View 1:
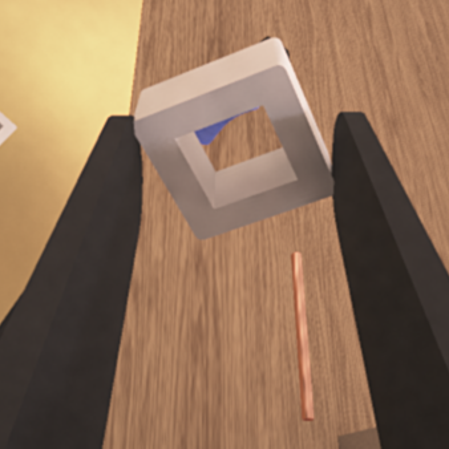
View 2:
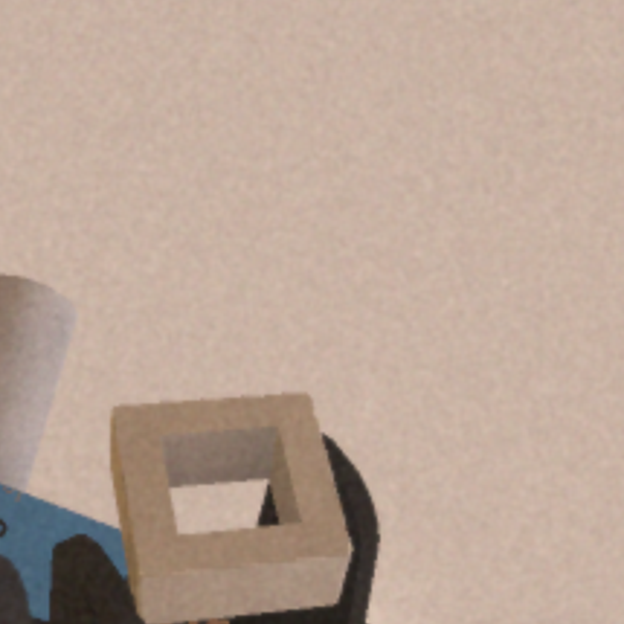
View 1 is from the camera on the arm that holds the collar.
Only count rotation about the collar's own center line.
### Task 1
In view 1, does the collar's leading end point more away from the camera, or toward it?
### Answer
away
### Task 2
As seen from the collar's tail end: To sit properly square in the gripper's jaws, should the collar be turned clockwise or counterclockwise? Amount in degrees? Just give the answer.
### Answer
clockwise, 23°
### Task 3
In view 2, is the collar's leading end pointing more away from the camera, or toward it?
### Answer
toward
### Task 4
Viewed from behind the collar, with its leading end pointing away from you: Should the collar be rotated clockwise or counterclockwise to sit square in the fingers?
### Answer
clockwise
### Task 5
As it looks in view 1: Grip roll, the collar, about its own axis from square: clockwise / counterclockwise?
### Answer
counterclockwise
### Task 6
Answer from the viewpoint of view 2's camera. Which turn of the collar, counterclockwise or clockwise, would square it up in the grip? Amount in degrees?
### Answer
counterclockwise, 23°
